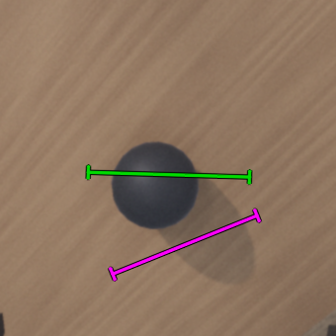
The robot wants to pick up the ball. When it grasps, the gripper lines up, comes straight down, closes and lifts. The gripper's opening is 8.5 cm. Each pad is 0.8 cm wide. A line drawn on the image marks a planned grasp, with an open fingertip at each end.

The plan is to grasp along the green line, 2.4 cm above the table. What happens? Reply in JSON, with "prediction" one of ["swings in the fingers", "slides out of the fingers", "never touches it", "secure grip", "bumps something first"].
{"prediction": "secure grip"}
